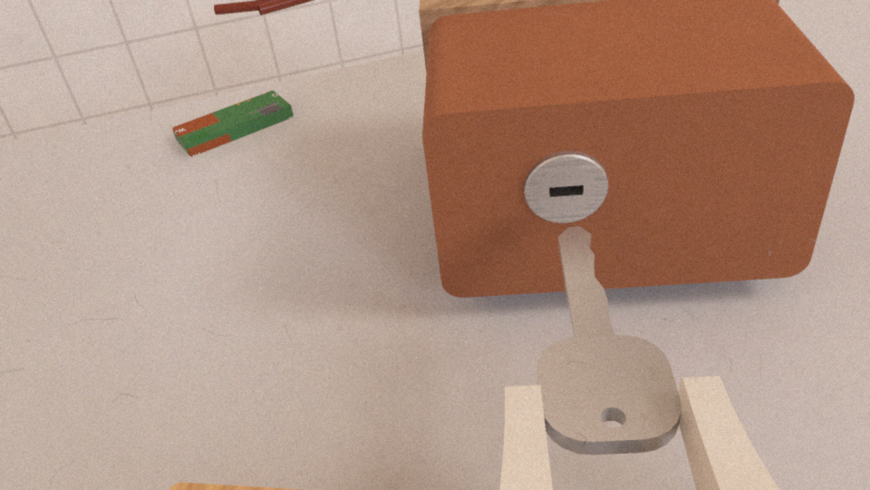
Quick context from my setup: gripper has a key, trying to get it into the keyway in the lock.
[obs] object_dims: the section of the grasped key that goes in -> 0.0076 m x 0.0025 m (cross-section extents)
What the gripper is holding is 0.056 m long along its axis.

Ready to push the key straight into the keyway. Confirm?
Yes. It's lined up and straight, so slide it straight in.
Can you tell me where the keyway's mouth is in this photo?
(566, 191)
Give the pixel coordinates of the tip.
(574, 231)
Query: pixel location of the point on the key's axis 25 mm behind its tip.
(590, 311)
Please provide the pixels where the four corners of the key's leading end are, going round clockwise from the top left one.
(569, 227), (579, 226), (579, 235), (569, 236)
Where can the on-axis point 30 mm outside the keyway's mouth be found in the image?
(583, 276)
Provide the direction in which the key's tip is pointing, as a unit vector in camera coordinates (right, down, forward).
[0.02, -0.63, 0.78]
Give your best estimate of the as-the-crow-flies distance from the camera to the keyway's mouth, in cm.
17.8 cm
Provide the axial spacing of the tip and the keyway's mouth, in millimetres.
15
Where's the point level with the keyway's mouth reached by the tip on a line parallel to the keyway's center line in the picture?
(566, 190)
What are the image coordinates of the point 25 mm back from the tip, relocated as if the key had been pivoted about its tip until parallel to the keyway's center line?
(590, 311)
